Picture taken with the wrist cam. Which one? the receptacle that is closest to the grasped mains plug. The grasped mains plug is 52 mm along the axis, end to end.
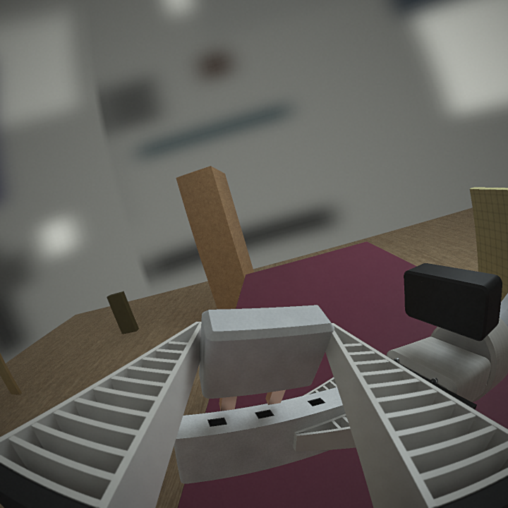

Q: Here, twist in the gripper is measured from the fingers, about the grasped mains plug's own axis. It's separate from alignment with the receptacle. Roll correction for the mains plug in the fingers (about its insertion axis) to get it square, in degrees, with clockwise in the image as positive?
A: 17°
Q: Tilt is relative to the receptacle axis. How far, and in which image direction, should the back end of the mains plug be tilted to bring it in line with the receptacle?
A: 7° to the left
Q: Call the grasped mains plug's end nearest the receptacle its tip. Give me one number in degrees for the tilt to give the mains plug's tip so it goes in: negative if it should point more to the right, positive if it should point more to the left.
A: -7°
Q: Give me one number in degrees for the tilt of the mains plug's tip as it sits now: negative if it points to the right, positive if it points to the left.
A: +7°
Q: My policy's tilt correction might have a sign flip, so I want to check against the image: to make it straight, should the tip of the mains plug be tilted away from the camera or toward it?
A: The tip should be tilted toward the camera.
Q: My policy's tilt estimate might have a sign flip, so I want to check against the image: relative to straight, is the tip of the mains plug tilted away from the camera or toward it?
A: The tip is tilted away from the camera.
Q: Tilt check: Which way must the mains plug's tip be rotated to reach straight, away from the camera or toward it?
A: The tip must be rotated 20° toward the camera.
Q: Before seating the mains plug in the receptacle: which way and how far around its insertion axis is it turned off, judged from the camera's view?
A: clockwise 3°
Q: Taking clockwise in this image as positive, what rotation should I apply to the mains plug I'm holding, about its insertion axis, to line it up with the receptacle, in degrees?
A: -3°
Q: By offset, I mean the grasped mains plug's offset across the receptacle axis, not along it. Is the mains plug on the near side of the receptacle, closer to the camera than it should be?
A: No
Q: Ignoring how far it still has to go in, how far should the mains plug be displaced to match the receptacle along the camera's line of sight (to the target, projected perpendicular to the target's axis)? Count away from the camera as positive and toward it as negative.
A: -5.7 mm
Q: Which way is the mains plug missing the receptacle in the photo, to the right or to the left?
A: It's missing it to the right.
